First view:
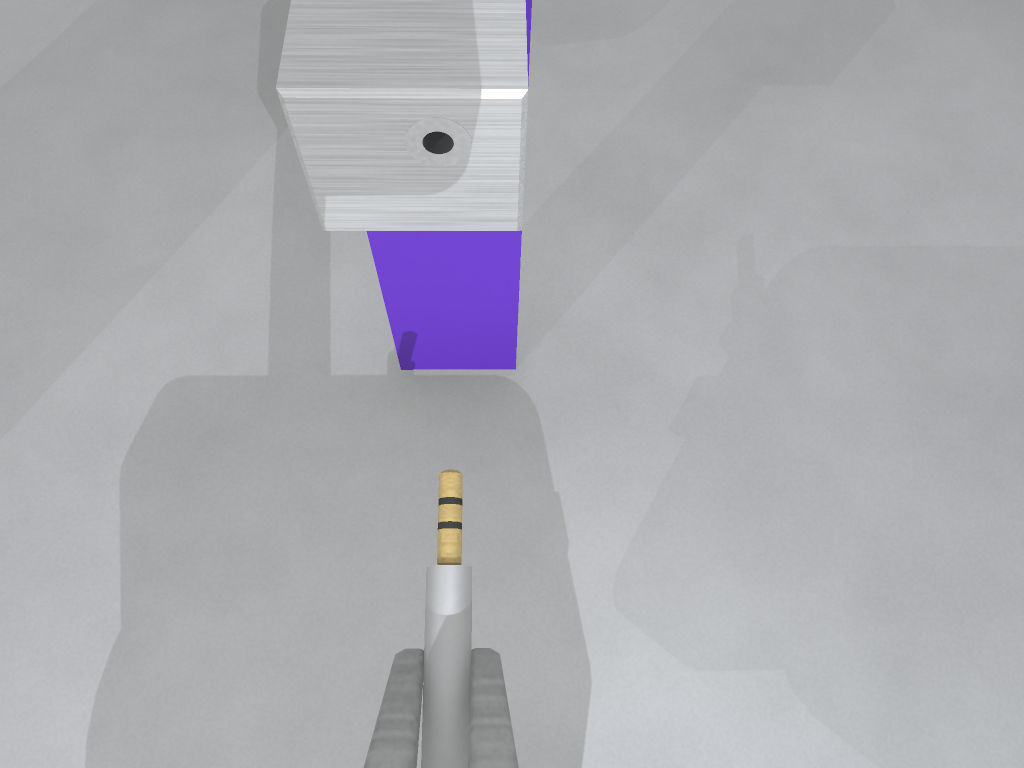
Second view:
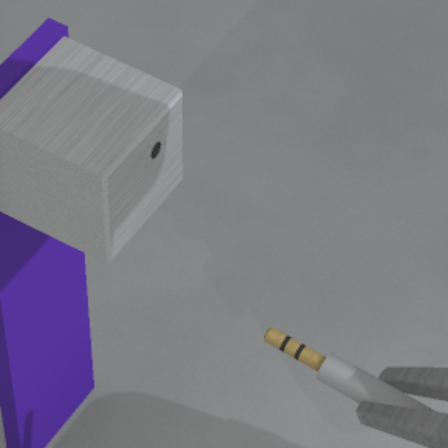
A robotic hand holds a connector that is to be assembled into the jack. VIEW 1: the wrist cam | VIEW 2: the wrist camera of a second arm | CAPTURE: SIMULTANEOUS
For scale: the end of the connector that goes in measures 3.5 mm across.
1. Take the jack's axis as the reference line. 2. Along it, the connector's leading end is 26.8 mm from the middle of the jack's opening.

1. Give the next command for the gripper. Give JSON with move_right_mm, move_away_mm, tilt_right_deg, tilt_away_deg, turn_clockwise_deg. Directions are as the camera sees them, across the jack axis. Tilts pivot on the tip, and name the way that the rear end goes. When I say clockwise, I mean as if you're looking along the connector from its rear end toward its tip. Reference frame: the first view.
{"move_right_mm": -3.0, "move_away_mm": -39.3, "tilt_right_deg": -1, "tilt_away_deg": -6, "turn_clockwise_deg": 0}
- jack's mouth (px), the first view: [438, 142]
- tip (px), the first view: [450, 471]
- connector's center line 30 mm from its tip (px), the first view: [447, 688]
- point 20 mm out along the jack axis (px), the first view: [432, 284]
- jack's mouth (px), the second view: [155, 150]
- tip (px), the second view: [266, 333]
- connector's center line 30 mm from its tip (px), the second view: [390, 403]
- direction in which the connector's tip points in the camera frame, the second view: [-0.86, -0.49, 0.15]
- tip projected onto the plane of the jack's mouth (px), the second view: [158, 280]
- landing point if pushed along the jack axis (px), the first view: [454, 317]
